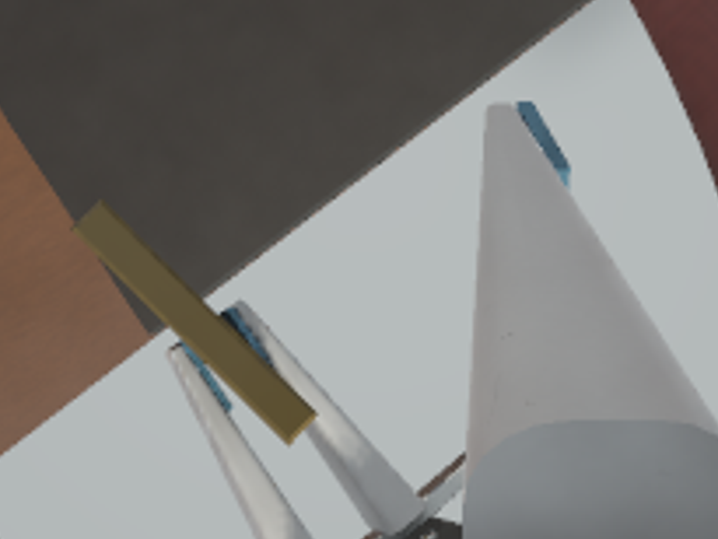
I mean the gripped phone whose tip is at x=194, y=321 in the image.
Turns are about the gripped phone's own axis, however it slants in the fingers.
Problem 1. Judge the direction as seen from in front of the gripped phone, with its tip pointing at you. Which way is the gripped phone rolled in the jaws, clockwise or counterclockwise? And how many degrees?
counterclockwise, 11 degrees
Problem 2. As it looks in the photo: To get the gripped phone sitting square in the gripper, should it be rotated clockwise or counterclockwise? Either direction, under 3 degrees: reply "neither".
clockwise
